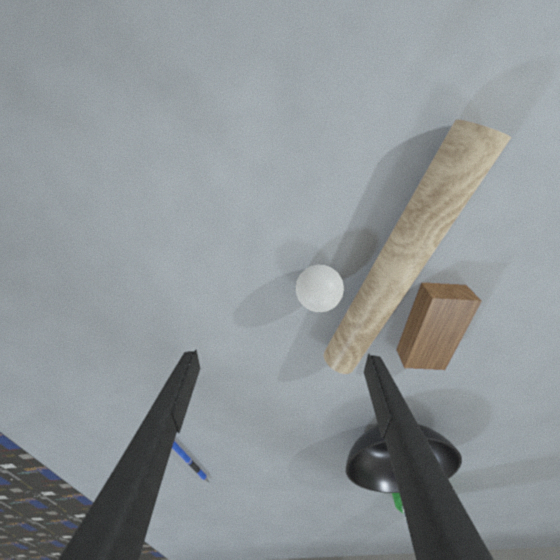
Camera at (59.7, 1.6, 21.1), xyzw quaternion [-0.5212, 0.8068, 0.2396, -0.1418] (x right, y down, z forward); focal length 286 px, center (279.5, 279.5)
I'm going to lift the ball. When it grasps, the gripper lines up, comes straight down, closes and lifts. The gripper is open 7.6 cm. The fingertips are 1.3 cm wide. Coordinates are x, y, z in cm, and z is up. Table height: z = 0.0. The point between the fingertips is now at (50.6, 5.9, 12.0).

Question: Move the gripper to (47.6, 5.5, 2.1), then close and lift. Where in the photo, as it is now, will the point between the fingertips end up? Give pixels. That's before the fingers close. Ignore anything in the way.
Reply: (303, 287)

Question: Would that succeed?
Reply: Yes.
